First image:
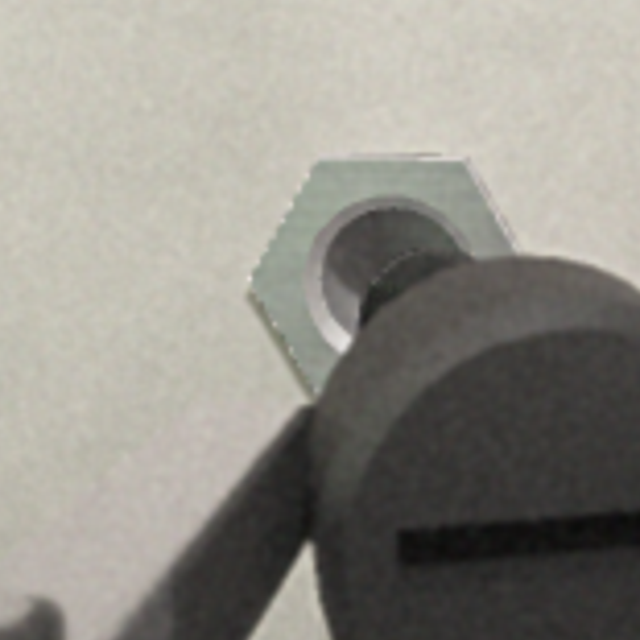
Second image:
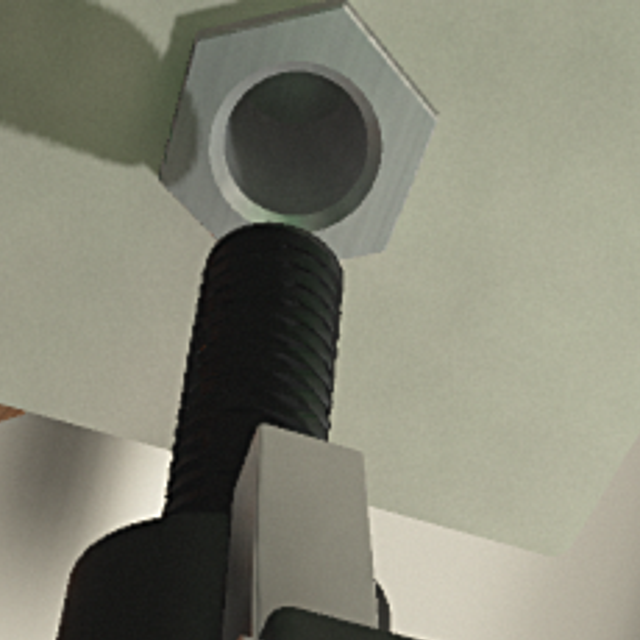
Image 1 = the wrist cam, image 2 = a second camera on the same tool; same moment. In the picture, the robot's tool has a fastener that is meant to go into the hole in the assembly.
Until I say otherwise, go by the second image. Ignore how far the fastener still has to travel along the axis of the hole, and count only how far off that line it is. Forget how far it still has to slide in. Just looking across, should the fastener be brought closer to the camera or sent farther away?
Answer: closer
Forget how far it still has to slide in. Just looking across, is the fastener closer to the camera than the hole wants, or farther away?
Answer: farther away
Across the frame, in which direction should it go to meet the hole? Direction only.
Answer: right
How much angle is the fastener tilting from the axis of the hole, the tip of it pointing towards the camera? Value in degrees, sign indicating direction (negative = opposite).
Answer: 16
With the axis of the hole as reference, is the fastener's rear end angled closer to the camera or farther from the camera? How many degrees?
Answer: Farther, 16 degrees
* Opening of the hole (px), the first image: (391,283)
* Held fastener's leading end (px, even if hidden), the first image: (433,320)
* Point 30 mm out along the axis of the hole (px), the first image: (346,338)
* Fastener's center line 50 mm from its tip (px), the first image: (505,440)
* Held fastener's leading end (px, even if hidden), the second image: (273,274)
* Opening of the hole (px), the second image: (295,151)
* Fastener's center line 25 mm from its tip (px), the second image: (255,410)
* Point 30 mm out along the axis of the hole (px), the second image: (292,242)
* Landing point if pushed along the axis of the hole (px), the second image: (276,210)
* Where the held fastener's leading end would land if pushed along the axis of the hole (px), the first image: (456,283)
